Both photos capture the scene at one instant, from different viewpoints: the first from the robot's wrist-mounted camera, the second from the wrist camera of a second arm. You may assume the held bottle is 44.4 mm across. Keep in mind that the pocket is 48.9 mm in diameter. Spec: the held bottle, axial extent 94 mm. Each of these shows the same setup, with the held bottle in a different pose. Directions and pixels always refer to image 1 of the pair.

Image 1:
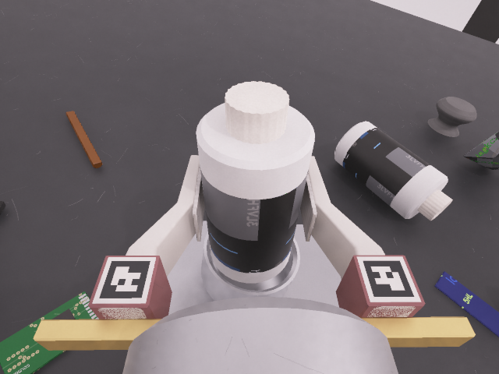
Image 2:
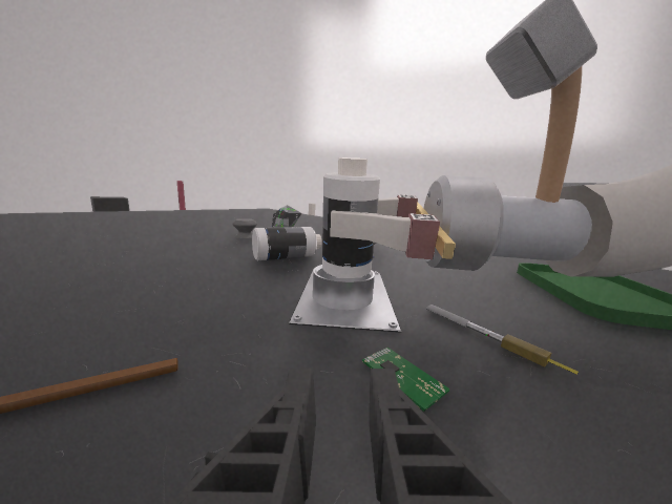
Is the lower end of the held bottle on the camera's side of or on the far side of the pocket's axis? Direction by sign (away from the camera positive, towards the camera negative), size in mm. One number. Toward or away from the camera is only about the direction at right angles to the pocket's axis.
-2.8

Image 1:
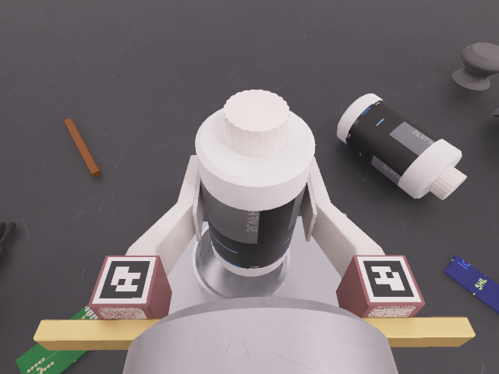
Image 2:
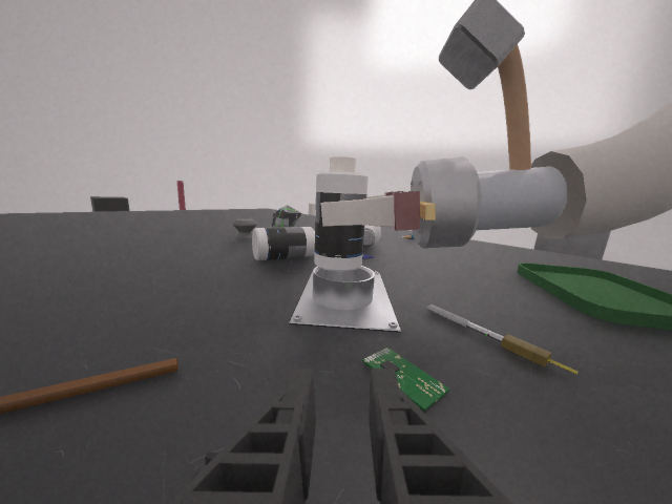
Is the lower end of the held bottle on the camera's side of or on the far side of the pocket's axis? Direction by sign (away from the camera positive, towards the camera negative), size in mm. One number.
6.5

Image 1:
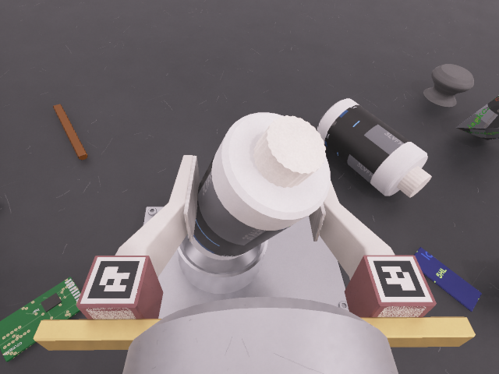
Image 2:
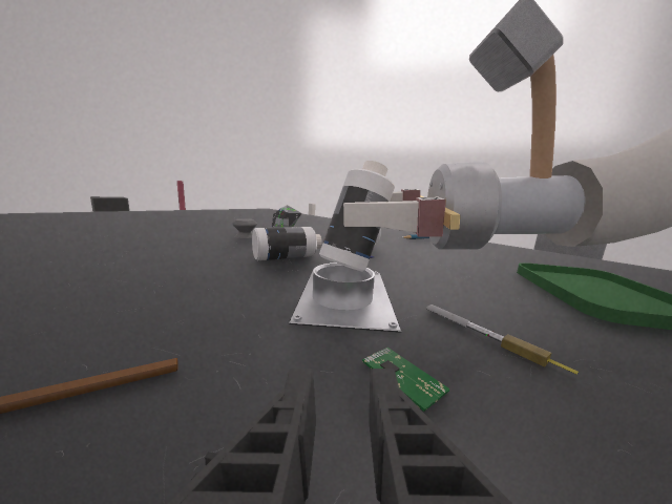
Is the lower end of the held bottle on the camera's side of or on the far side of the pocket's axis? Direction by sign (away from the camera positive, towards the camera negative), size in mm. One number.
2.5

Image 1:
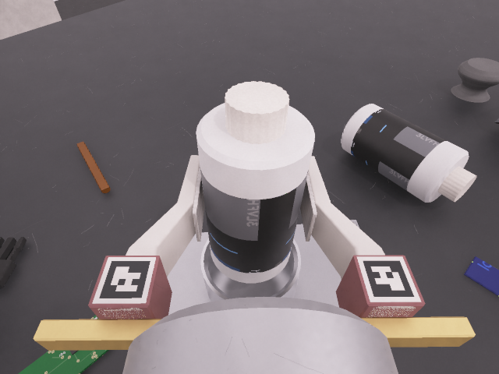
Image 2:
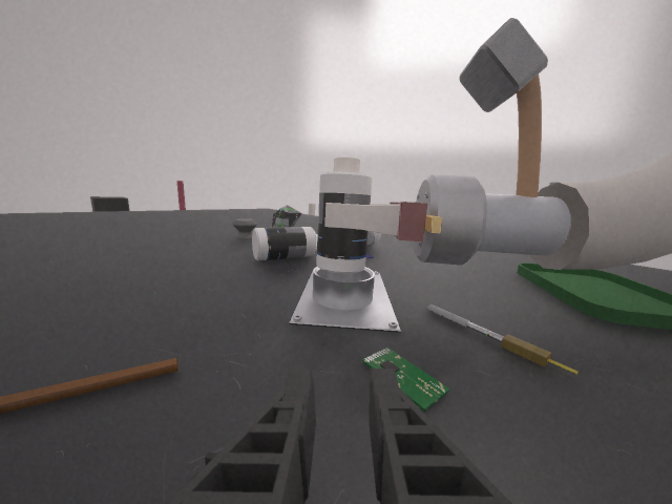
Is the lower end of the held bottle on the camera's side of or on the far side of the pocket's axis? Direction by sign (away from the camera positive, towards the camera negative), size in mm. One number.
3.3

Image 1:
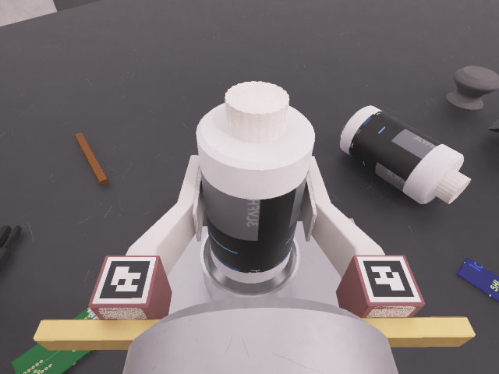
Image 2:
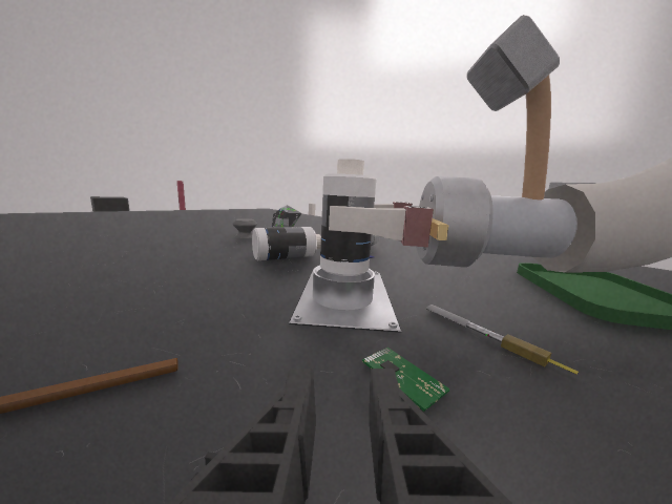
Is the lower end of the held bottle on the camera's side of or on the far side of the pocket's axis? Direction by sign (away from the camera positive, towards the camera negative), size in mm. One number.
0.0
